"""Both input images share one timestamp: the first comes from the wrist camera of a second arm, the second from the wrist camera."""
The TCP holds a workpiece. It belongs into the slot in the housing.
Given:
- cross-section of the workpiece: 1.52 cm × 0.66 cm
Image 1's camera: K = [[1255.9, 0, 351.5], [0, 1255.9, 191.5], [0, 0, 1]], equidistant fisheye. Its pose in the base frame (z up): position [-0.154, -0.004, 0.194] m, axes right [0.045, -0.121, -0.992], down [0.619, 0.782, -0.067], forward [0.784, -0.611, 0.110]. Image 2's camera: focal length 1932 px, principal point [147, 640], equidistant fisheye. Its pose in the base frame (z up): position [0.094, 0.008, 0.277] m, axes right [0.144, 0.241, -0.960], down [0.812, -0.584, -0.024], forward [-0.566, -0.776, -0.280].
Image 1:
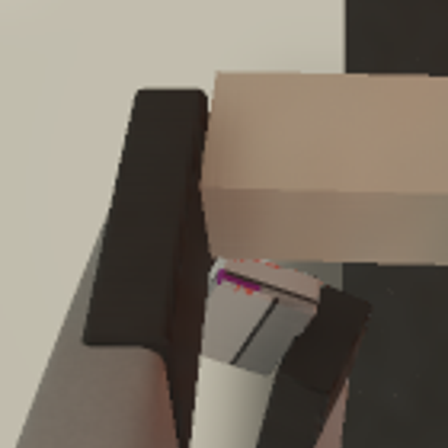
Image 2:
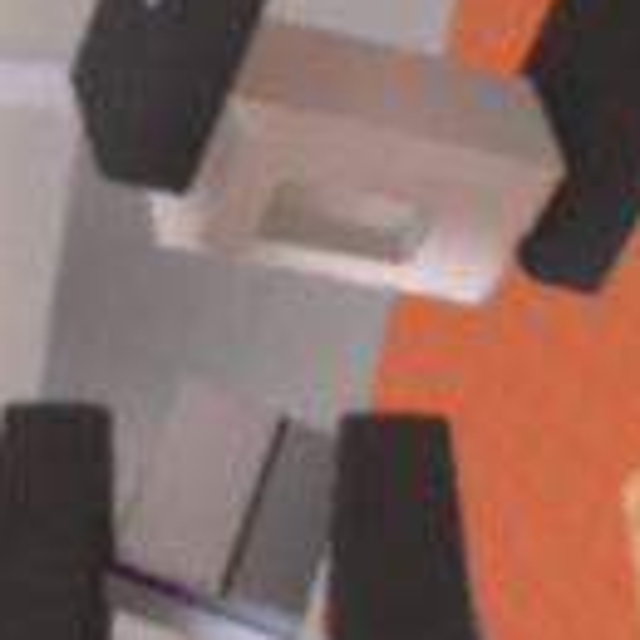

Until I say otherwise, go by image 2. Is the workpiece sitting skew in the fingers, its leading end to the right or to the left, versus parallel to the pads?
right

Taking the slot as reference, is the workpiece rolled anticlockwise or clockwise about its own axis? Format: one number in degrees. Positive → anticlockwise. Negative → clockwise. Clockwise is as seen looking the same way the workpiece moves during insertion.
4

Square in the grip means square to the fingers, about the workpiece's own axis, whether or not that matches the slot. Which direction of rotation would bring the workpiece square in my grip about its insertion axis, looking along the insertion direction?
Counterclockwise

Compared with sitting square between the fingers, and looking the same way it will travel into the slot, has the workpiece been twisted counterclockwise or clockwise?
clockwise

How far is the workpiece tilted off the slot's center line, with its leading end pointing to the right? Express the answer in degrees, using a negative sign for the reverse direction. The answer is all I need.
20

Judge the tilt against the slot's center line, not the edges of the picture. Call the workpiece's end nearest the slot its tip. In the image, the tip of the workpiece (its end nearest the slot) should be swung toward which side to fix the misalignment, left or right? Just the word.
left

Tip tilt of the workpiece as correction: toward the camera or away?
As correction, the tip should be tilted 12° toward the camera.

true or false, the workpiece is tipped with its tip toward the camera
false

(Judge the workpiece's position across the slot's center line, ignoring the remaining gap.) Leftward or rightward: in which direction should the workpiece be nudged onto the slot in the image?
Rightward

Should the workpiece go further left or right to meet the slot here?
right
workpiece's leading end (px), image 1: [271, 279]
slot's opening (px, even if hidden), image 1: [338, 209]
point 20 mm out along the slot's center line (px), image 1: [340, 297]
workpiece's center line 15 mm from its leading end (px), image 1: [238, 328]
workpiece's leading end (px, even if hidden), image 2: [260, 432]
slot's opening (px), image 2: [346, 224]
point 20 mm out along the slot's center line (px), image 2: [389, 386]
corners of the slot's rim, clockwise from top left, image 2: [279, 178], [442, 211], [409, 268], [249, 238]
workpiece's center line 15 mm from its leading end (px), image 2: [215, 558]
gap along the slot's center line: 23.0 mm
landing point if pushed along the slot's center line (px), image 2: [222, 241]
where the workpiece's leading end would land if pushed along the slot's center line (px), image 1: [260, 178]

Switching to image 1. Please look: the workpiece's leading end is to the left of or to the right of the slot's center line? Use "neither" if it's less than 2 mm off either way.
left

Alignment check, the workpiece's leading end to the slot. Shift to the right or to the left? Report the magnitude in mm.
9.6 mm right
